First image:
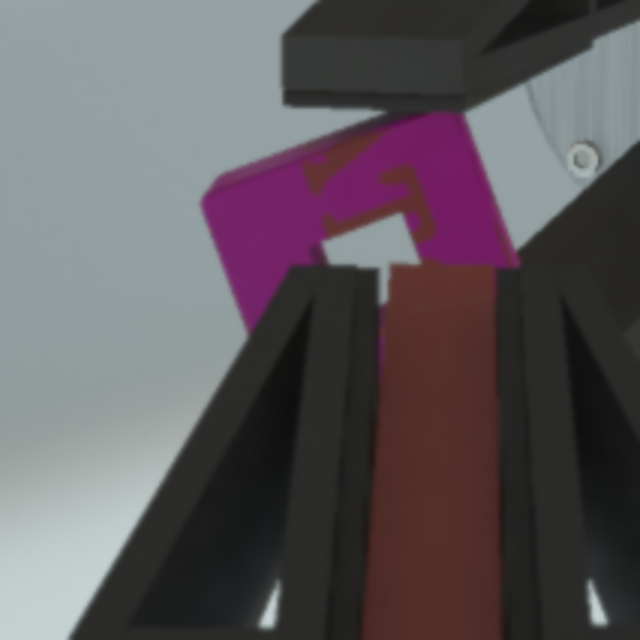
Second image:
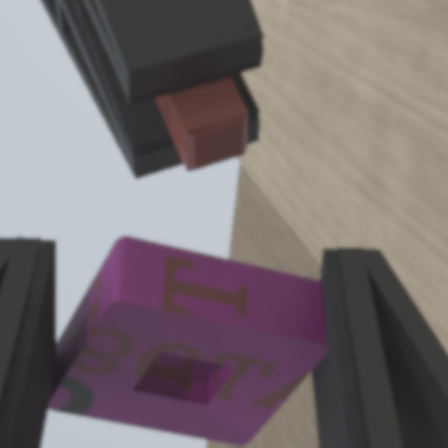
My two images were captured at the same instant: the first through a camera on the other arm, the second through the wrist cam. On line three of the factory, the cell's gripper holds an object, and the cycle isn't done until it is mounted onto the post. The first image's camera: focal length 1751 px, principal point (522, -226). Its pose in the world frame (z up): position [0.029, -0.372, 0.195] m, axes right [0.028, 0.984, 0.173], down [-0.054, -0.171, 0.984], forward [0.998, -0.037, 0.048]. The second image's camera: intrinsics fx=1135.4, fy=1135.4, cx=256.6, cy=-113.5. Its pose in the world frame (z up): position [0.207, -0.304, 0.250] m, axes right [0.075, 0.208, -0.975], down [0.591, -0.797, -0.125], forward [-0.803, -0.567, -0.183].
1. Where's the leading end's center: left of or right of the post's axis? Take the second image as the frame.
left

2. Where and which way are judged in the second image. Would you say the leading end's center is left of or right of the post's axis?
left

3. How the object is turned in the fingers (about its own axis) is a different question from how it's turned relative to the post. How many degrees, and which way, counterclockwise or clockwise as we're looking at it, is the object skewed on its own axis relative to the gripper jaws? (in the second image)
19 degrees clockwise

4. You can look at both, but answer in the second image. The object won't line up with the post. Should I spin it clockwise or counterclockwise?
Spin it 21° counterclockwise.

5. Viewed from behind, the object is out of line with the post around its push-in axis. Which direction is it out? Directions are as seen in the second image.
Clockwise

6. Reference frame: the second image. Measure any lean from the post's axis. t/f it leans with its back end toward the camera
true

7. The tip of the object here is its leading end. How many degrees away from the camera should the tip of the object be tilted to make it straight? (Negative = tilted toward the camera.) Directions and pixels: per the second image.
-6°

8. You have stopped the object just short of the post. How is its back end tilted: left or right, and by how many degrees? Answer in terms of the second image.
Left, 21°

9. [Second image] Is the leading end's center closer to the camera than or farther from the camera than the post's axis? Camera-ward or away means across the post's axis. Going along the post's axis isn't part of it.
farther

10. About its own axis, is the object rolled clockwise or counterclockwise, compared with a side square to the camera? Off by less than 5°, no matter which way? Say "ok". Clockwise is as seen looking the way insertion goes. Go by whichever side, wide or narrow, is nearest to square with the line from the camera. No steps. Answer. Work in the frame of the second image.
clockwise
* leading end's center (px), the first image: (371, 277)
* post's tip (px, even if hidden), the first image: (441, 300)
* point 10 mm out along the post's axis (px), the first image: (443, 204)
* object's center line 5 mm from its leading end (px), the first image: (376, 258)
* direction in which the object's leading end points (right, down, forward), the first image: [0.02, -0.01, -1.00]
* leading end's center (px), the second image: (187, 312)
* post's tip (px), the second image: (219, 146)
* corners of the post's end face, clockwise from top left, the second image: (194, 138), (244, 122), (243, 155), (194, 170)
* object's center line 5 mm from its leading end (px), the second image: (184, 366)
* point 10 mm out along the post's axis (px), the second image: (258, 231)
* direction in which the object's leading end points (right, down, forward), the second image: [-0.01, -0.63, 0.78]
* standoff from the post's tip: 12 mm
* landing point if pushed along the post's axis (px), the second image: (144, 201)
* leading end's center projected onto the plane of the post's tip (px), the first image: (361, 401)
